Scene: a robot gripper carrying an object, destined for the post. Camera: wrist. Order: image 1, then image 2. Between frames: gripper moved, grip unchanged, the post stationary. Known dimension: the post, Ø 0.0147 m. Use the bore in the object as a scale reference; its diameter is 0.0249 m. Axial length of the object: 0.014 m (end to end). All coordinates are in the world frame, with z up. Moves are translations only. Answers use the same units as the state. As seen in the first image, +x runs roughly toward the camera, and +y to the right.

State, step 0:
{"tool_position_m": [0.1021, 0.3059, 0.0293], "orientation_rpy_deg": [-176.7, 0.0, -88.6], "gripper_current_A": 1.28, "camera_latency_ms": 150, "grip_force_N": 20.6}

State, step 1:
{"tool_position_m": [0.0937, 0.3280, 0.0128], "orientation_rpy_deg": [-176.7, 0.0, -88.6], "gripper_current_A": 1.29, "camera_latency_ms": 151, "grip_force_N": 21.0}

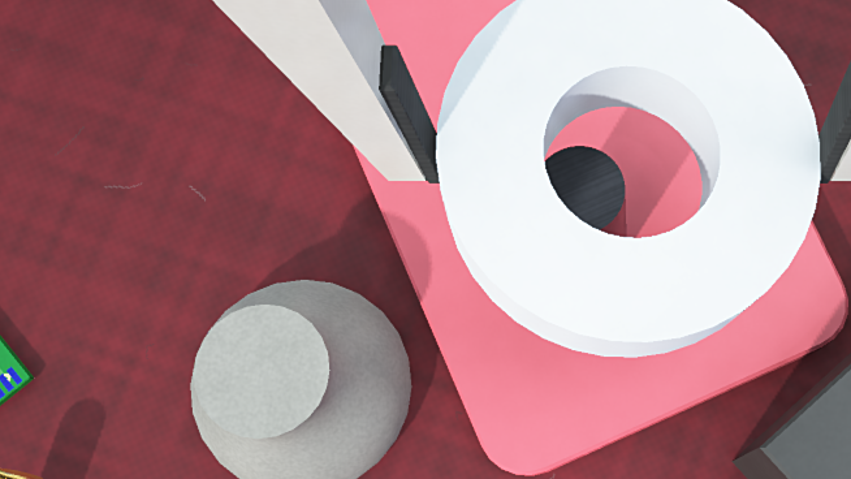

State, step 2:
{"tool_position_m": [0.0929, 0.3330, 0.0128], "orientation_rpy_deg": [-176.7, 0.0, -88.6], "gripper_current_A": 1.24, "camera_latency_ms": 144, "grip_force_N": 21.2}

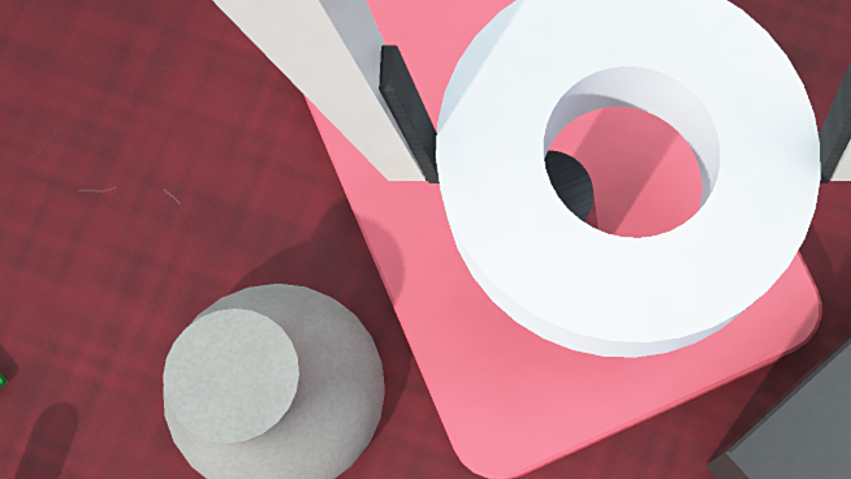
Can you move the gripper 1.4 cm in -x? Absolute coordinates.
[0.0789, 0.3330, 0.0128]
